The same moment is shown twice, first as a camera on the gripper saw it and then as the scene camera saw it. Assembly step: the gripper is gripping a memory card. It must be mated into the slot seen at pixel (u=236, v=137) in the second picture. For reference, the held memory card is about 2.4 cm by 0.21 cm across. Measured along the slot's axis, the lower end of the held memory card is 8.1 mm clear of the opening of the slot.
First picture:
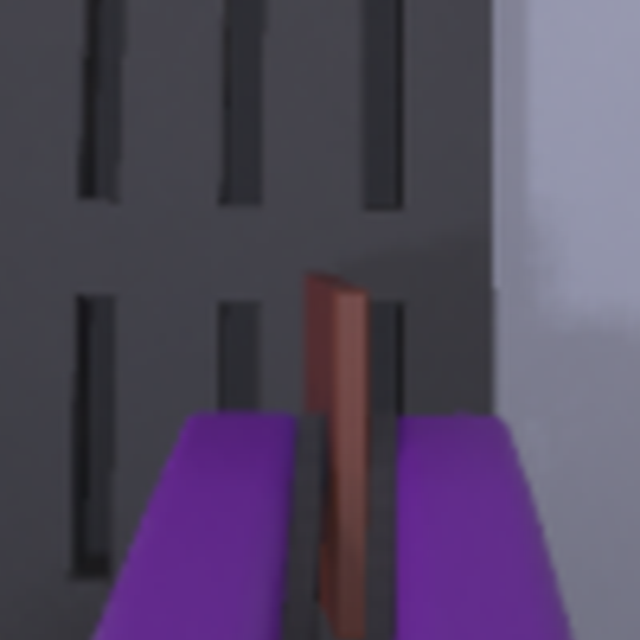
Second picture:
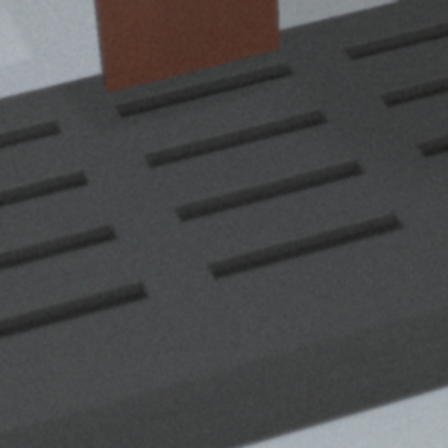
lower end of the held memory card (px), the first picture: (315, 416)
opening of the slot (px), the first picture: (239, 446)
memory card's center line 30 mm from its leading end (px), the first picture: (349, 463)
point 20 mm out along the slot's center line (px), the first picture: (231, 479)
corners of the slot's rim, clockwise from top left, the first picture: (220, 302), (260, 303), (258, 587), (218, 586)
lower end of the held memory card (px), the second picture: (192, 68)
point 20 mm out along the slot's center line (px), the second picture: (233, 8)
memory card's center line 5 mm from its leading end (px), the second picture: (190, 34)
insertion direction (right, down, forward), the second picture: [0.04, 0.72, 0.70]
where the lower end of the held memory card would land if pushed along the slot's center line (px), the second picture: (194, 117)
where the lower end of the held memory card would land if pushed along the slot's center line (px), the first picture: (315, 406)
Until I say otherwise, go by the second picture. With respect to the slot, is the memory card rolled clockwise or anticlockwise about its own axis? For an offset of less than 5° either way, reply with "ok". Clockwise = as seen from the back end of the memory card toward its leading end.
ok
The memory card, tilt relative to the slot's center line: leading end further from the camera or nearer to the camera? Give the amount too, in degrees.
nearer, 3.1°
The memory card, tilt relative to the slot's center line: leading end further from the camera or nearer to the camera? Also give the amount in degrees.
nearer, 3.1°
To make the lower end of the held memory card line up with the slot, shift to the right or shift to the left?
right
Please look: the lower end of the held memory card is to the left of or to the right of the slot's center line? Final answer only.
left
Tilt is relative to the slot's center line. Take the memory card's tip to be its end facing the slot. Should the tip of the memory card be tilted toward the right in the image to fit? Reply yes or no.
no
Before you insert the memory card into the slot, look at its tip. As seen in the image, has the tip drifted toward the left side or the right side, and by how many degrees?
The right side, 1.6 degrees
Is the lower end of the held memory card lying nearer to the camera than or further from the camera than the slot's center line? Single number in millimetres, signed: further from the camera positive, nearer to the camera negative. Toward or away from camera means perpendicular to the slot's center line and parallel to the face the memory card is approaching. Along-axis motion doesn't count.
+4.5
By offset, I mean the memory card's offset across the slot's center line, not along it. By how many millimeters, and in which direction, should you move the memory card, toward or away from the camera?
4.5 mm toward the camera
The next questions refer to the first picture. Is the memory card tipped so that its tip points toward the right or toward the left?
Its tip points toward the left.
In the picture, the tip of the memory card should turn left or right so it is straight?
right
